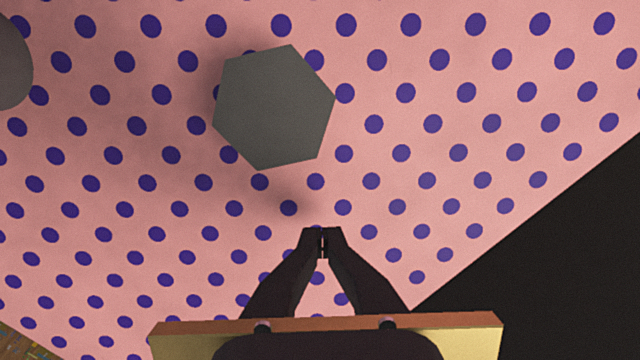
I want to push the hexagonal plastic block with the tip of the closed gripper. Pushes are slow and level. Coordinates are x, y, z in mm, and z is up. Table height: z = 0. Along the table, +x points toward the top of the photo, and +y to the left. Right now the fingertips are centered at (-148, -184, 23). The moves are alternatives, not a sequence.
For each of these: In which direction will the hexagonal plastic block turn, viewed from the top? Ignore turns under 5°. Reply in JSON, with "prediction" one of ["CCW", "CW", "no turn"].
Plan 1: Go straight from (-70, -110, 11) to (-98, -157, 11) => {"prediction": "CCW"}
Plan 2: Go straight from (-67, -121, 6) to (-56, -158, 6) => {"prediction": "CW"}
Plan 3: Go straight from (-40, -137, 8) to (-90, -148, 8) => {"prediction": "CCW"}
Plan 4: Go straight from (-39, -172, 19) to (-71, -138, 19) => {"prediction": "CCW"}
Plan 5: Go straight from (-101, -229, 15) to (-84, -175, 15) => {"prediction": "no turn"}
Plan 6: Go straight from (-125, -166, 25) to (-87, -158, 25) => {"prediction": "CW"}
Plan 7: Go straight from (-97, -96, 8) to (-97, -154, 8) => {"prediction": "CCW"}
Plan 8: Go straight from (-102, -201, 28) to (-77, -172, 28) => {"prediction": "CCW"}
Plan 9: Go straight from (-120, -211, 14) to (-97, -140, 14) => {"prediction": "CW"}
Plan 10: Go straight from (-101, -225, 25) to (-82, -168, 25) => {"prediction": "no turn"}
